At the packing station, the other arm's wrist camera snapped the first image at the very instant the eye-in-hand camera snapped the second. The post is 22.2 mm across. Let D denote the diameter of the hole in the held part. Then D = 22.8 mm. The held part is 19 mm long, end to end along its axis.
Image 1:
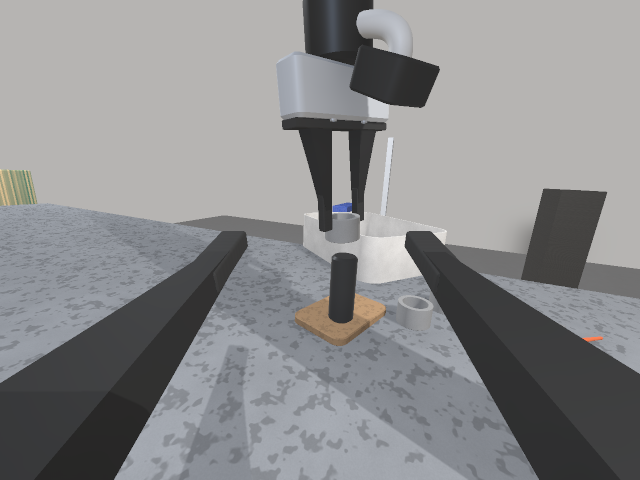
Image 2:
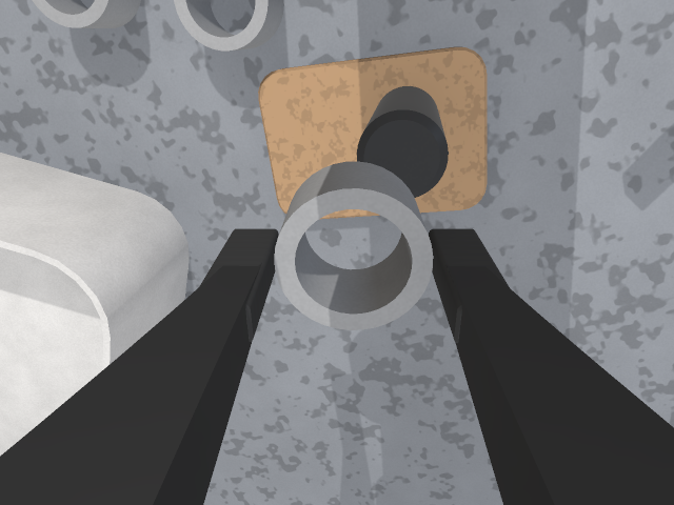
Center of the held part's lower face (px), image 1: [342, 237]
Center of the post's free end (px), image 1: [344, 255]
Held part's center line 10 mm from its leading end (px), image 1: [342, 226]
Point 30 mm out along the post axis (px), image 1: [347, 220]
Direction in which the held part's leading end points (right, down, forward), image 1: [0.05, 0.95, 0.31]
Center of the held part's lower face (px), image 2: [353, 226]
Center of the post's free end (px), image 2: [401, 158]
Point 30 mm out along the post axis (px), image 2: [396, 198]
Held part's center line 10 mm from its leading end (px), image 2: [353, 244]
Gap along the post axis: 11 mm
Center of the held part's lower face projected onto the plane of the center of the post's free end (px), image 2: [358, 209]
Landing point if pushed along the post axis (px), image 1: [341, 249]
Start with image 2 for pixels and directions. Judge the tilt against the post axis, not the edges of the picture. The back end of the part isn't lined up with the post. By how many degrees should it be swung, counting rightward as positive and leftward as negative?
-7°
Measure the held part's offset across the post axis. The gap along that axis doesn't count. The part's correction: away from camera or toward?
Toward the camera.
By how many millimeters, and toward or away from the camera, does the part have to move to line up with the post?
15 mm toward the camera.
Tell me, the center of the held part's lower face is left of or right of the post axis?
Left
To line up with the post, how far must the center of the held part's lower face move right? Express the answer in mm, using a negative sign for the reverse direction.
7
